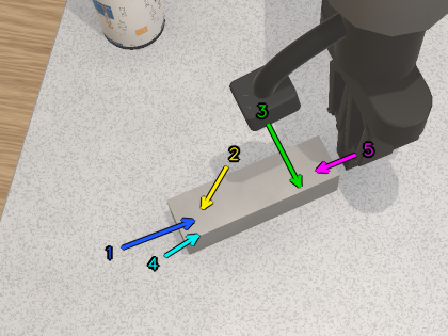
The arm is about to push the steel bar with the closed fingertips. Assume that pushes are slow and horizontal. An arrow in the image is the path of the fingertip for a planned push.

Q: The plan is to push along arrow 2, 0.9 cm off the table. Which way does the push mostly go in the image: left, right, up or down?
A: down

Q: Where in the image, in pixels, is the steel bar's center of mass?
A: [254, 195]

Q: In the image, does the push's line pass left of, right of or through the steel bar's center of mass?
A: Left of it

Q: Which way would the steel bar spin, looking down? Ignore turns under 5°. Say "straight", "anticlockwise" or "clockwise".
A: anticlockwise
